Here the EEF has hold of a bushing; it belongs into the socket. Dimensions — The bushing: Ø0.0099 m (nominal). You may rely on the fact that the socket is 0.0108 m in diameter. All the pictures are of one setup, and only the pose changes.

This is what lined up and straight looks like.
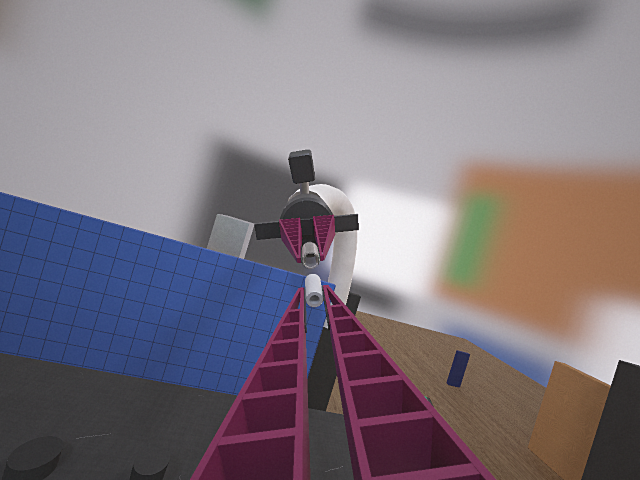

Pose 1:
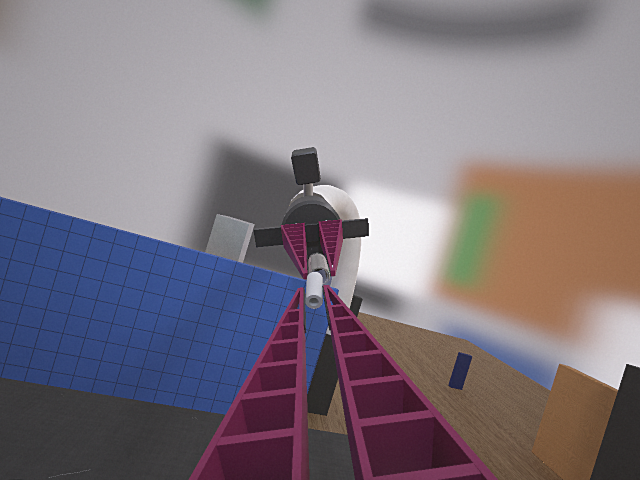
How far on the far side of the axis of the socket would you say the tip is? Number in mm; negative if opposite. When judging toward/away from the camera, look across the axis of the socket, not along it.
-2.1
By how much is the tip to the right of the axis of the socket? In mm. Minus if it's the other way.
-3.3
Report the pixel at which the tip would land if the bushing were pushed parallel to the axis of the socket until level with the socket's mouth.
(314, 274)

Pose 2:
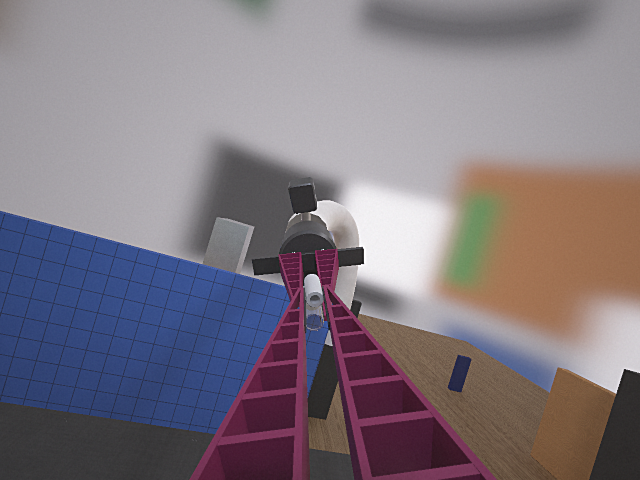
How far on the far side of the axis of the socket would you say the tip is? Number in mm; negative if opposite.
-33.7
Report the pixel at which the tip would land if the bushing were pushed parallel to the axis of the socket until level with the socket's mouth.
(311, 278)
